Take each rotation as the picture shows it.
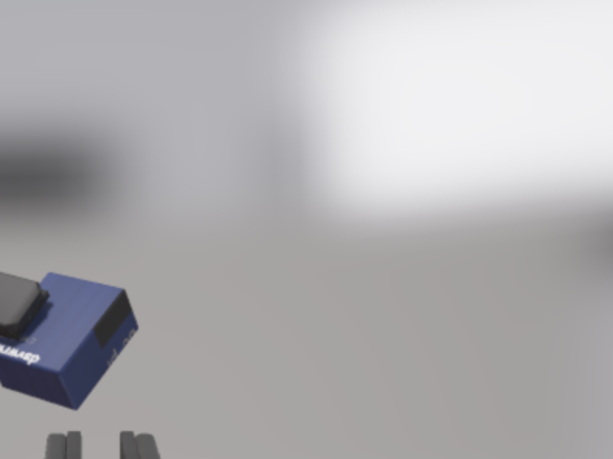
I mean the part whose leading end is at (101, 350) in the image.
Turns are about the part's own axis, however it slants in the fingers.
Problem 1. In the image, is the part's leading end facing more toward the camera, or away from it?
toward

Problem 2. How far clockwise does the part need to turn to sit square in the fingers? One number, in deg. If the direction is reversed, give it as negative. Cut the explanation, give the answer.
-7
